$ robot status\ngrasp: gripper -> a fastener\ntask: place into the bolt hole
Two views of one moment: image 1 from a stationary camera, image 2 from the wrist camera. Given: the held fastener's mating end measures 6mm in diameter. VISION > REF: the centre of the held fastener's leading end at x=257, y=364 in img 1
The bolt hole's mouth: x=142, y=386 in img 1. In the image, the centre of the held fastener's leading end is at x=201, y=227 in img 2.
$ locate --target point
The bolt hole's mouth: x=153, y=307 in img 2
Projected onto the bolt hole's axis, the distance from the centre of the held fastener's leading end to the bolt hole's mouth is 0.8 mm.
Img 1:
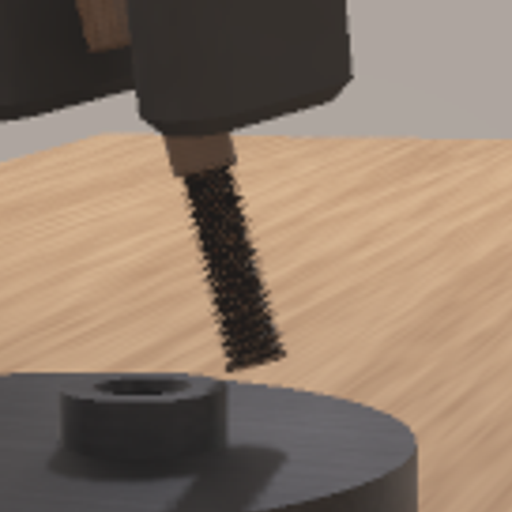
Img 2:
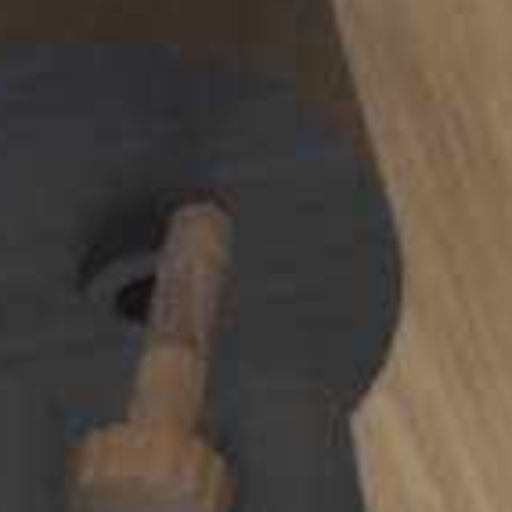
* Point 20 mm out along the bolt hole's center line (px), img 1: x=137, y=154
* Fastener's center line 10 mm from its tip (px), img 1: x=227, y=253
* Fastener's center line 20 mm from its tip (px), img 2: x=168, y=388
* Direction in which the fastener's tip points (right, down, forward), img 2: [0.24, -0.79, 0.56]
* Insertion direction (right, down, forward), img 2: [0.00, -0.75, 0.66]
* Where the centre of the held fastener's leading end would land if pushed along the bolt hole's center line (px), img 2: x=200, y=222
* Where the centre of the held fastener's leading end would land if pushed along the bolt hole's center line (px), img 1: x=257, y=373

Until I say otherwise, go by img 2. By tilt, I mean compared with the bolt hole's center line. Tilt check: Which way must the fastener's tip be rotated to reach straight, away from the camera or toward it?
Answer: The tip must be rotated 2° away from the camera.

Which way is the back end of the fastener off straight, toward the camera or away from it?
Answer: Away from the camera, by 2°.

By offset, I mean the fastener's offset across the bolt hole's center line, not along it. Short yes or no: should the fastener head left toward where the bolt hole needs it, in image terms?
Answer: Yes

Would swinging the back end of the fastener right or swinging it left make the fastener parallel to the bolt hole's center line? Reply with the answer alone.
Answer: Right

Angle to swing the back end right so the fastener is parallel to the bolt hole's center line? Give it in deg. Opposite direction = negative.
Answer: 15

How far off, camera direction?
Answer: 9.8 mm too close to the camera.

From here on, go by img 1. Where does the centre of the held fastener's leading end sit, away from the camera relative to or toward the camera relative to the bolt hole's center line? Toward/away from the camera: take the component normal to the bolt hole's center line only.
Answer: Away
